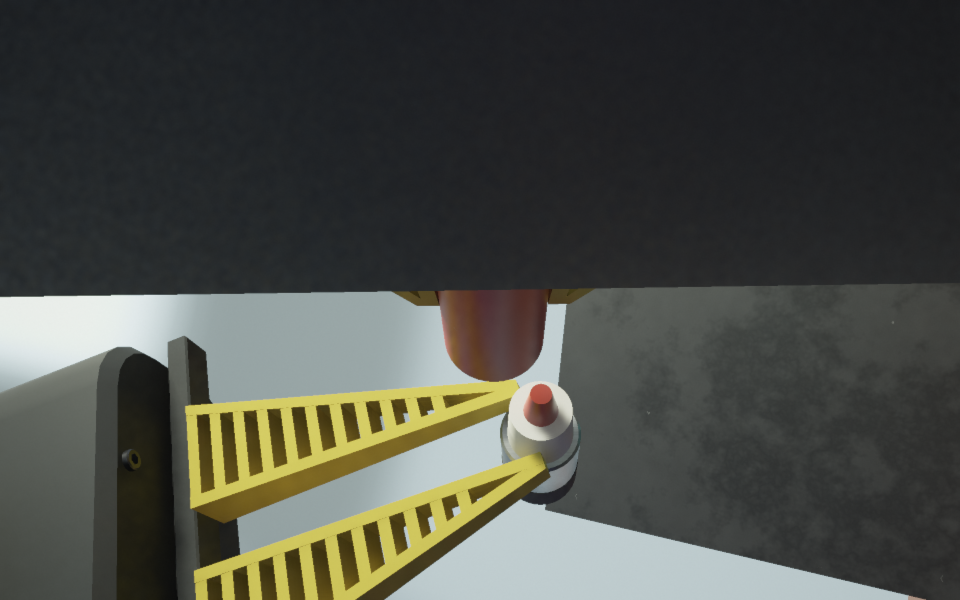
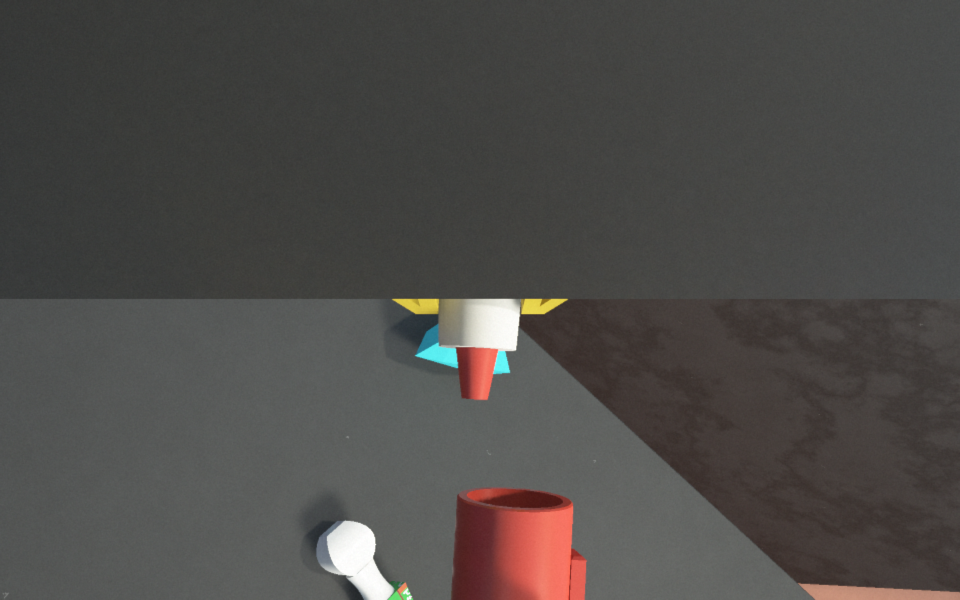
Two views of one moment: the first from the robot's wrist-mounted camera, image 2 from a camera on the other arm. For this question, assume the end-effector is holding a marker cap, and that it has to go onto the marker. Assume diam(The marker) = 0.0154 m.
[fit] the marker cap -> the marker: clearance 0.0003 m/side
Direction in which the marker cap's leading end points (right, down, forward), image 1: [0.02, 0.51, 0.86]
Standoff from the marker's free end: 16 mm
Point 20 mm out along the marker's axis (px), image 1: (542, 351)
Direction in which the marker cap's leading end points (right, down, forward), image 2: [0.06, -1.00, 0.07]
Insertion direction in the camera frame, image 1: [0.06, 0.51, 0.86]
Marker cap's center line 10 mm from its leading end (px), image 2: (511, 559)
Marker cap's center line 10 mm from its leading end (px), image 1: (493, 311)
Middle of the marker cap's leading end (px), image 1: (494, 337)
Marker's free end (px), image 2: (474, 398)
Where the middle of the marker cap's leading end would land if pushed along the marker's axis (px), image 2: (519, 402)
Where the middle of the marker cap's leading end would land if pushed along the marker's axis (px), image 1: (497, 371)
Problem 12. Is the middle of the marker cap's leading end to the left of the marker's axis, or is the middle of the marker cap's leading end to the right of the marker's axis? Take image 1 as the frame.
Left
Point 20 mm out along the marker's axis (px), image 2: (468, 514)
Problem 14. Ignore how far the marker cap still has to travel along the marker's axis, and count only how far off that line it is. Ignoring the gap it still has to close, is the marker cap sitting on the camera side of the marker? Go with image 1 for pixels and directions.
No
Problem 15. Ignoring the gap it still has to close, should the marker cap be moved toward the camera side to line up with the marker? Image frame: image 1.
Yes
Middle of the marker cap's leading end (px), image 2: (514, 497)
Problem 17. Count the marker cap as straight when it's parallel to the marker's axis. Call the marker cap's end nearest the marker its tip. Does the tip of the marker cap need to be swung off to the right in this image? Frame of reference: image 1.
Yes.
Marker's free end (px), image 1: (541, 393)
